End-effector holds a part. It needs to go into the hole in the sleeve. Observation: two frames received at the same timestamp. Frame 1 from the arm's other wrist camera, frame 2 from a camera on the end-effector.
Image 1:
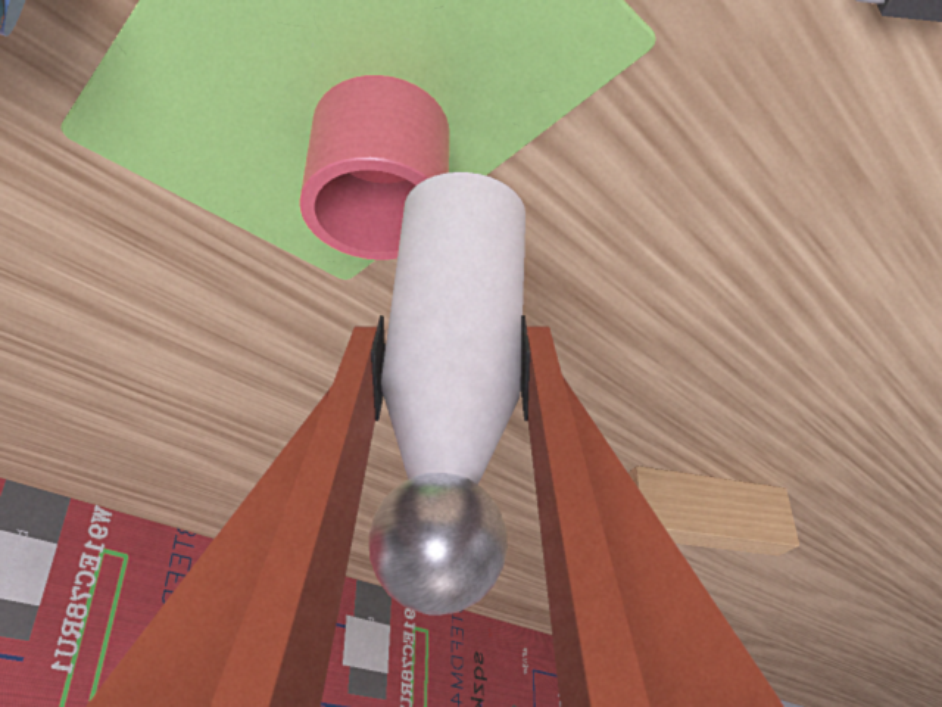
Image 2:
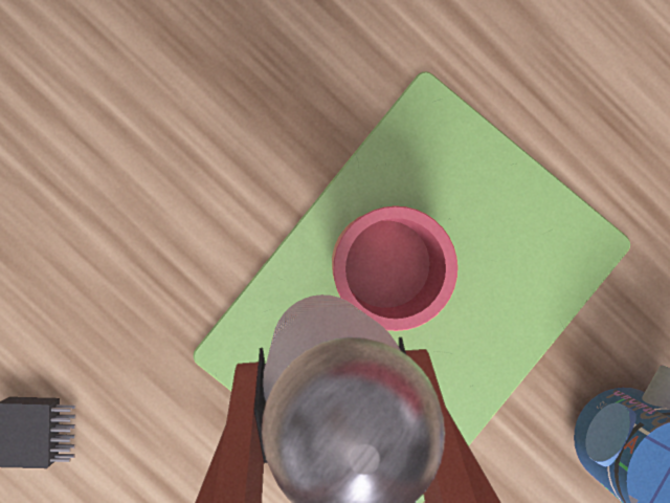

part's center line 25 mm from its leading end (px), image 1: (457, 306)
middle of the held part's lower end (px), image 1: (464, 213)
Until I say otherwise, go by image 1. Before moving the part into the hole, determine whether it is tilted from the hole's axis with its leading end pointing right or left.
right
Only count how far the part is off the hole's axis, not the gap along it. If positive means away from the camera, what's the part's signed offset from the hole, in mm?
-20.0 mm
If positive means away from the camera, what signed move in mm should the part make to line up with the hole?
+20.0 mm
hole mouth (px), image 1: (374, 213)
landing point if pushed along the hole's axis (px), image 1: (465, 161)
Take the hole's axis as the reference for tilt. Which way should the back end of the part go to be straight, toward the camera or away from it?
Toward the camera, by 2.8°.
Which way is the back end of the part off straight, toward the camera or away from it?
Away from the camera, by 2.8°.
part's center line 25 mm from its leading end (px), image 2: (328, 361)
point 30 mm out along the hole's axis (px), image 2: (411, 276)
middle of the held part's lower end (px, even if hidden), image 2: (322, 345)
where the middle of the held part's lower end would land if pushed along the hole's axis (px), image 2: (322, 334)
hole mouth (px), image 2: (395, 268)
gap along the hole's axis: 16.5 mm
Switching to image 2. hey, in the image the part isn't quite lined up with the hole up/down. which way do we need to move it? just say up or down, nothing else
up
